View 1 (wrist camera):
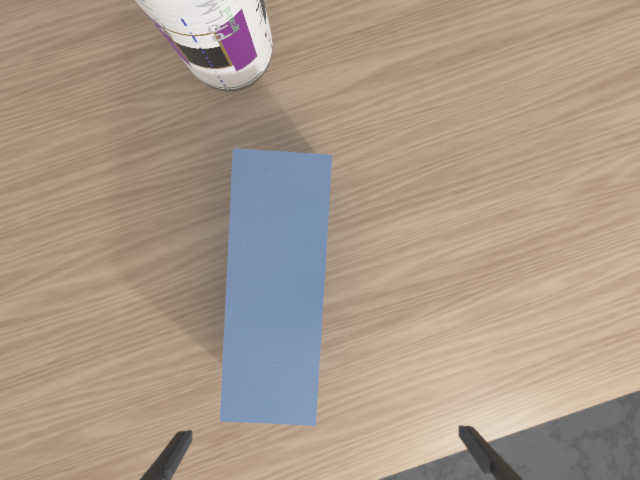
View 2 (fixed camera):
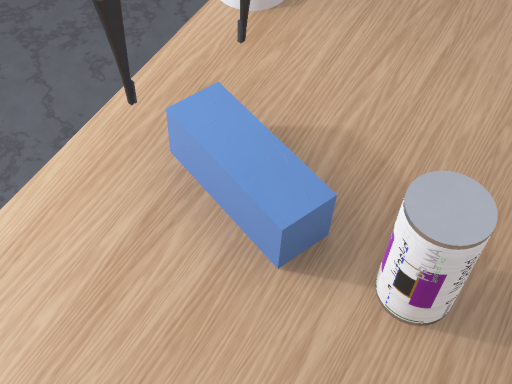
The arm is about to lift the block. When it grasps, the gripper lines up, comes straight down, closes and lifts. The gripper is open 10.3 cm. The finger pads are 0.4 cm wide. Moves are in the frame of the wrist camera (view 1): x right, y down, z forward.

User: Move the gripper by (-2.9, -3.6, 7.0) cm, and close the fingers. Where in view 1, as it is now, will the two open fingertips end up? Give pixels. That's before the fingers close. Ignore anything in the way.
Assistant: (185, 307) and (362, 305)

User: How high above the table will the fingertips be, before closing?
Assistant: 6.7 cm

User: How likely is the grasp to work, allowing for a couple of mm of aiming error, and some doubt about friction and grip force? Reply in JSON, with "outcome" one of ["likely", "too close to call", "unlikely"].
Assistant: {"outcome": "unlikely"}

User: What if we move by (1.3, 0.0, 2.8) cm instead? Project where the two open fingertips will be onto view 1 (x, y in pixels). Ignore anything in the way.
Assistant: (242, 402) and (463, 398)

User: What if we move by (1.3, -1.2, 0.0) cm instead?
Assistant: (227, 403) and (491, 399)
